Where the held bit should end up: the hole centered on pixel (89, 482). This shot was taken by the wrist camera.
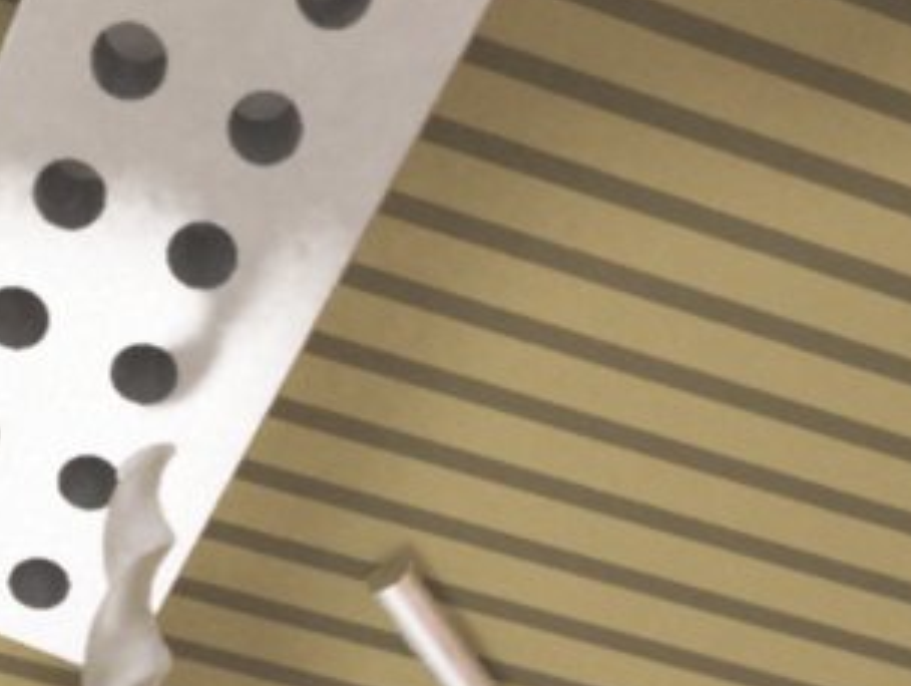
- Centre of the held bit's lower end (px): (147, 459)
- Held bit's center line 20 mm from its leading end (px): (138, 548)
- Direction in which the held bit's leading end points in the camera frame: [-0.02, -0.49, 0.87]
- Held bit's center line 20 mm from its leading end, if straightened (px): (139, 542)
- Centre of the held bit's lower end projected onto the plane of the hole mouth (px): (151, 421)

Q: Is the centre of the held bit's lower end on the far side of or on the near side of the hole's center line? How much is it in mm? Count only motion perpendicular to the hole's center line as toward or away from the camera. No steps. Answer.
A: 10.3 mm to the near side

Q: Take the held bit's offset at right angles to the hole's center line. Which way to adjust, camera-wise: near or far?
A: Far.

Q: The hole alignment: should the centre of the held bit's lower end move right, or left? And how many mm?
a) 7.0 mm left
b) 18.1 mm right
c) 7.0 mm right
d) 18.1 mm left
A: a

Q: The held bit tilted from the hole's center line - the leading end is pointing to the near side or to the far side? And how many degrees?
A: 2 degrees to the near side
